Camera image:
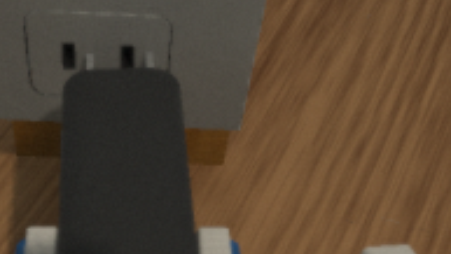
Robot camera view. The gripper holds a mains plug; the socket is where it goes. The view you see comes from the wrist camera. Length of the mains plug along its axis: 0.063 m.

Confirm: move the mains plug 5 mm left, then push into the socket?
No. Tilt the mains plug's rear end 4° left, pivoting on its tip. Then make that move, and push it straight in.

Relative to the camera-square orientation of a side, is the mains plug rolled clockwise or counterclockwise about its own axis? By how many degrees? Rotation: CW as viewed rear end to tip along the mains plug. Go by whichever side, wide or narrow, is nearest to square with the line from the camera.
clockwise, 1°
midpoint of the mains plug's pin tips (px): [119, 63]
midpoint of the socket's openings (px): [98, 57]
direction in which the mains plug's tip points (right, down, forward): [-0.04, -0.79, 0.61]

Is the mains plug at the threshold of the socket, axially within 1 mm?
yes
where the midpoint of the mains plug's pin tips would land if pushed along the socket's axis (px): [119, 60]
